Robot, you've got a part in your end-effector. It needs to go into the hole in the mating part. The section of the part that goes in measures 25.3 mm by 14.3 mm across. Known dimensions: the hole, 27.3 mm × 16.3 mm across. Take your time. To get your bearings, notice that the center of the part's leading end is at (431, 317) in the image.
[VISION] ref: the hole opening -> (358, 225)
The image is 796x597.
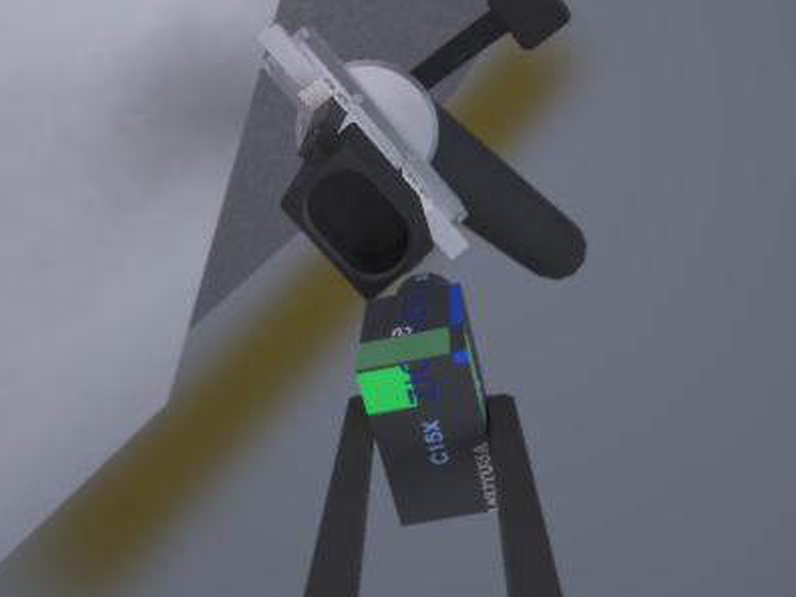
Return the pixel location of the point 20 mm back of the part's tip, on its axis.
(431, 373)
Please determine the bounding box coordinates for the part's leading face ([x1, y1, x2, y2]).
[397, 272, 464, 360]
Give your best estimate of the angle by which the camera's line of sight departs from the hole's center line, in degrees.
16
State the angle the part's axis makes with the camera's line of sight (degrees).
33
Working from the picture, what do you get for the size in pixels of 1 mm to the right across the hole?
4.3
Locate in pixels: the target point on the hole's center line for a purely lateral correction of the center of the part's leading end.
(357, 227)
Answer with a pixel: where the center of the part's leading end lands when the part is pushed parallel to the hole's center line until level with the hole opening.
(430, 313)
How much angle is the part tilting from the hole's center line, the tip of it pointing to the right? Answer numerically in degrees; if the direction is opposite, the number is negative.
5
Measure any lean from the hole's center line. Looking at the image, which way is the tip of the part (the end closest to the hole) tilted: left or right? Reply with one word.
right
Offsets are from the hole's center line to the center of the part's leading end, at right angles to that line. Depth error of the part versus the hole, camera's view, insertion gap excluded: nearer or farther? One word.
farther
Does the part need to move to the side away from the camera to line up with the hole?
No
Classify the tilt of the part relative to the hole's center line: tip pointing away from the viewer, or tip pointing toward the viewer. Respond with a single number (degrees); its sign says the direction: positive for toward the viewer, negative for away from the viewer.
9
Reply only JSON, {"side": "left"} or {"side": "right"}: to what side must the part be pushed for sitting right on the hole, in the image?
{"side": "left"}
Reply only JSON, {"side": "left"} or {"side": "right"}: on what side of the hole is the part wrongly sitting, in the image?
{"side": "right"}
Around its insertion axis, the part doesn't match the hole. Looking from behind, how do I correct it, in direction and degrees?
Counter-clockwise by 27°
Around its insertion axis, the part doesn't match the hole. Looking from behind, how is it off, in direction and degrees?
Clockwise by 27°
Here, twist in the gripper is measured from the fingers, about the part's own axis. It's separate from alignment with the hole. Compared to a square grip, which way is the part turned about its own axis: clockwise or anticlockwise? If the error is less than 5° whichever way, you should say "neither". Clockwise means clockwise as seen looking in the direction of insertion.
anticlockwise
